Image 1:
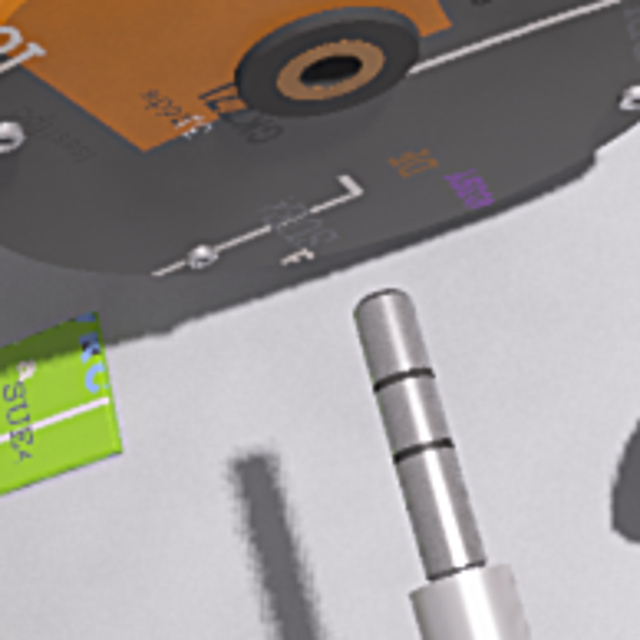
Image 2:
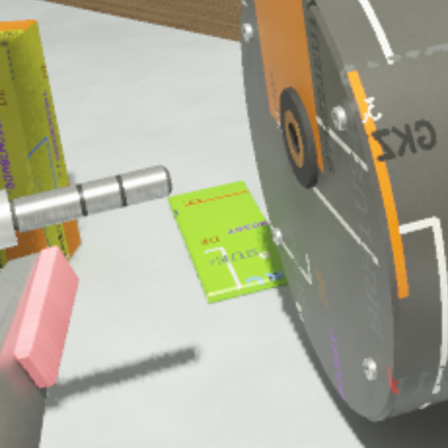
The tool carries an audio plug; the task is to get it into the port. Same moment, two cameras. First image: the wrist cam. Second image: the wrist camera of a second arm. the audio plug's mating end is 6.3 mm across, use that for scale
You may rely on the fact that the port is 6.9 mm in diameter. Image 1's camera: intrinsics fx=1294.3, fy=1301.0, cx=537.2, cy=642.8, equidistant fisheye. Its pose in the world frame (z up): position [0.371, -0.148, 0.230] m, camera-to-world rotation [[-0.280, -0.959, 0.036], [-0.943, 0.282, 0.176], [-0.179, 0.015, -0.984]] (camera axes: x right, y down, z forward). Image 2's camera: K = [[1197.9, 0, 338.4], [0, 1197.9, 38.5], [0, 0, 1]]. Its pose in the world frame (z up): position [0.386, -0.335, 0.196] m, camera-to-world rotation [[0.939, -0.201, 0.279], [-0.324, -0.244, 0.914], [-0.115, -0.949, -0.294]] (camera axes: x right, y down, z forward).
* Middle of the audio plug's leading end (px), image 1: (379, 297)
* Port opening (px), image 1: (330, 71)
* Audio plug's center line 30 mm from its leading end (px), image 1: (459, 579)
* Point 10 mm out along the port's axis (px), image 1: (353, 152)
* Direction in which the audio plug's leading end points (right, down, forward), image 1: [-0.28, -0.96, 0.04]
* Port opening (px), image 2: (294, 138)
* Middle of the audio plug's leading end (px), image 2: (169, 179)
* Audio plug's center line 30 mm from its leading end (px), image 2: (11, 217)
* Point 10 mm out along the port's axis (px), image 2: (245, 150)
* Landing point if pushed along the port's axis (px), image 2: (293, 149)
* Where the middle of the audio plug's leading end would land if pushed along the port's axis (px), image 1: (322, 89)
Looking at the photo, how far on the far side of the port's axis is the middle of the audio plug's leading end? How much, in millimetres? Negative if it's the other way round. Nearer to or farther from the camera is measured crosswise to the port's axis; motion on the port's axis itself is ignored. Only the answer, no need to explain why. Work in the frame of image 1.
3
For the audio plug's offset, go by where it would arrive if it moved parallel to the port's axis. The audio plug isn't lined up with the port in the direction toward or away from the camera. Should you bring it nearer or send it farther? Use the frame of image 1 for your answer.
Nearer
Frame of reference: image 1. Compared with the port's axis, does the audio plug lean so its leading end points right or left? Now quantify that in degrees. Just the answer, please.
0.0°
